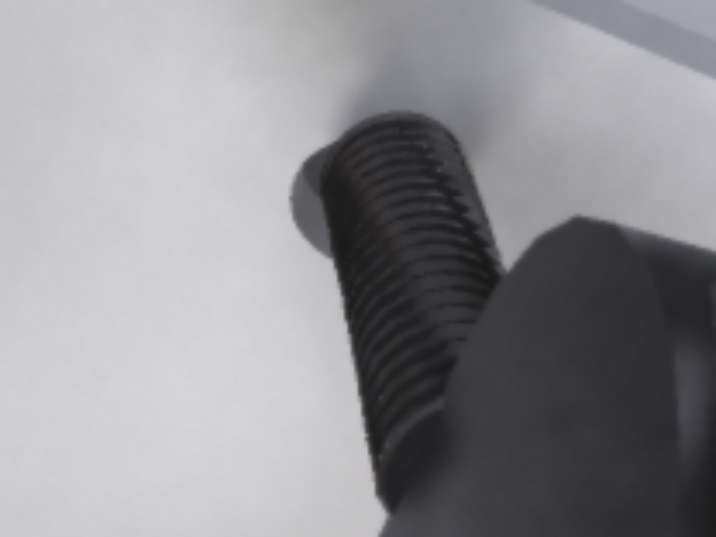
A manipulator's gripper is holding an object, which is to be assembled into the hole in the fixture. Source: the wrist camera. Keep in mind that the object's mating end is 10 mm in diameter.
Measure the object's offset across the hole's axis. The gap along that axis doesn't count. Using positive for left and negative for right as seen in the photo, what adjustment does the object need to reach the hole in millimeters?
+2 mm

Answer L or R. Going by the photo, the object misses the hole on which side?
R

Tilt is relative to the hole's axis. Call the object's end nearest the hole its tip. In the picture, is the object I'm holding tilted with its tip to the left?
Yes

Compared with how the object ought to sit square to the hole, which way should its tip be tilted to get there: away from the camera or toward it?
Toward it

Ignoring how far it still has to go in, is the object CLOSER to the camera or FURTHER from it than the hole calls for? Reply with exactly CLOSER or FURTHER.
CLOSER

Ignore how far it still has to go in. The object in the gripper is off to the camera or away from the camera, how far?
To the camera, 3 mm.
